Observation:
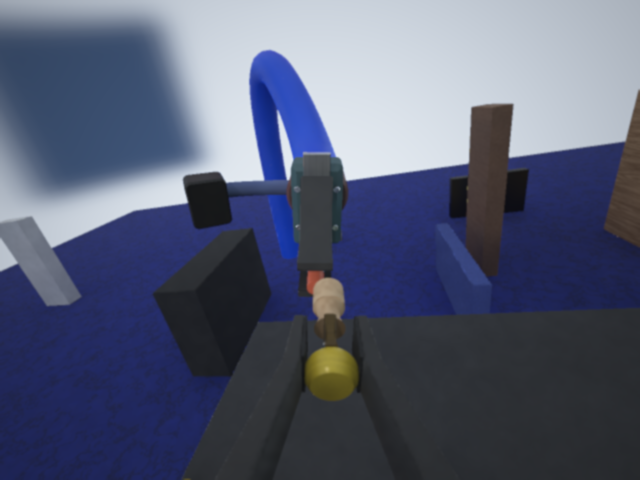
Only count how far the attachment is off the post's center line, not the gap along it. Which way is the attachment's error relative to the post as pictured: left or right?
Right

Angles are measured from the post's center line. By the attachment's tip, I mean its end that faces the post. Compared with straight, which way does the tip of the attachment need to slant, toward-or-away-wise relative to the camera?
Toward the camera

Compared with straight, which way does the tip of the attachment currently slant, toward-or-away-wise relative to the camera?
Away from the camera

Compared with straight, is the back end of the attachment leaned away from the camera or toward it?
Toward the camera
